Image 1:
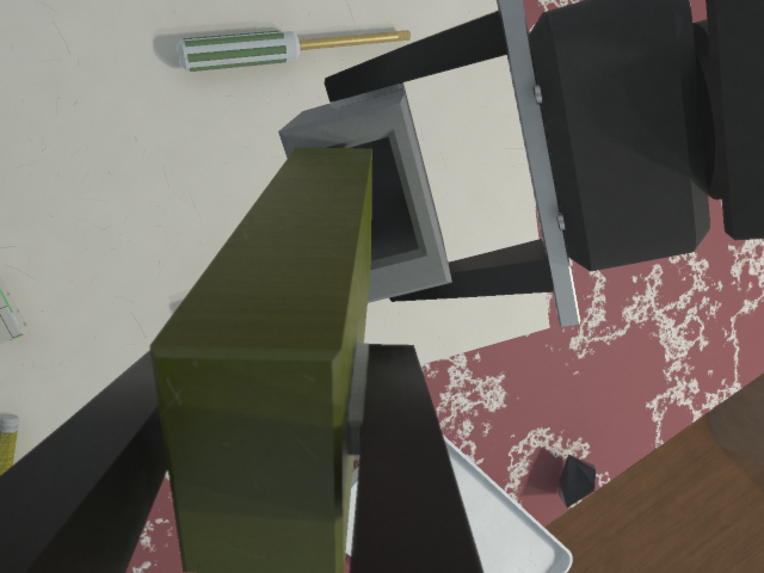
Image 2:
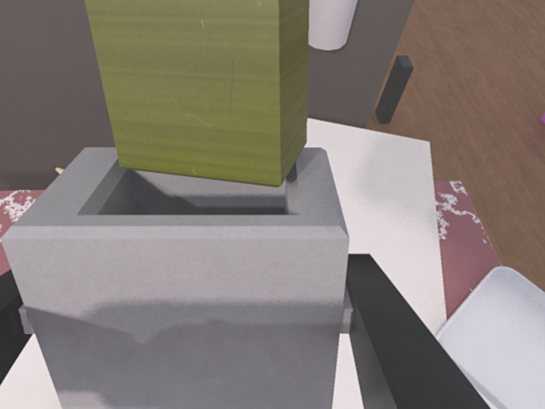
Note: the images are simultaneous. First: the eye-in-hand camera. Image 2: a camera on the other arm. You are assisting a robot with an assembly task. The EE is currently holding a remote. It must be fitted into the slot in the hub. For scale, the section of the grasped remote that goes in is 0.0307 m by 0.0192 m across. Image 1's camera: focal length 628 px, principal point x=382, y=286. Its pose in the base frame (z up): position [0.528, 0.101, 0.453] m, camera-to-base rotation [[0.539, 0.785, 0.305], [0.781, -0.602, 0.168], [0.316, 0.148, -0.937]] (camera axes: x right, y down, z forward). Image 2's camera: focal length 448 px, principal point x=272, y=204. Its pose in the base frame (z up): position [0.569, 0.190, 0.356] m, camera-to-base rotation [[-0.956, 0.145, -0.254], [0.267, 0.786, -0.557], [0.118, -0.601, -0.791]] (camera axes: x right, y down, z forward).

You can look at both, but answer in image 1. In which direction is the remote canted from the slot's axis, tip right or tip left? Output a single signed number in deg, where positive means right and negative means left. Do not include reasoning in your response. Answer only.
-1
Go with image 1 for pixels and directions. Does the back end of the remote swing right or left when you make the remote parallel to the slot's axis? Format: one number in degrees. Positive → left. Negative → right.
1
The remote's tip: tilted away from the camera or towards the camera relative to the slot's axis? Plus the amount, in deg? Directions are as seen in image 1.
towards, 1°
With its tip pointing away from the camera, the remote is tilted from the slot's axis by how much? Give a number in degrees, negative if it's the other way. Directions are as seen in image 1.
-1
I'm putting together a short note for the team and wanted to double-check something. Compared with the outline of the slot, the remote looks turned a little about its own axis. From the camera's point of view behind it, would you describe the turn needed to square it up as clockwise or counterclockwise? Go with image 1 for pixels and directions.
Counterclockwise
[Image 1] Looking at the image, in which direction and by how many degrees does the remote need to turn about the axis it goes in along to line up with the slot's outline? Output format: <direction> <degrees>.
counterclockwise 17
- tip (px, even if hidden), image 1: x=335, y=206
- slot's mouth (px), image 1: x=367, y=206
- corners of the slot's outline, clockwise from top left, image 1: x=313, y=158, x=388, y=137, x=419, y=251, x=349, y=269
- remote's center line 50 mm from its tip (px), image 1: x=312, y=279
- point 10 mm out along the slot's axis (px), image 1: x=366, y=216
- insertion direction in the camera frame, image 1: [0.03, -0.38, 0.93]
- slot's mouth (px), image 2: x=199, y=180
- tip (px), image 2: x=218, y=158
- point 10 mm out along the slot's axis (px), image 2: x=194, y=127
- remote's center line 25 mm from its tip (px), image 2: x=205, y=19
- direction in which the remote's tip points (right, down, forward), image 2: [0.02, 0.86, 0.50]
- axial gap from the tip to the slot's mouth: 0.8 mm
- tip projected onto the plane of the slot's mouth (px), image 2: x=218, y=161
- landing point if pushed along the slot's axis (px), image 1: x=335, y=205
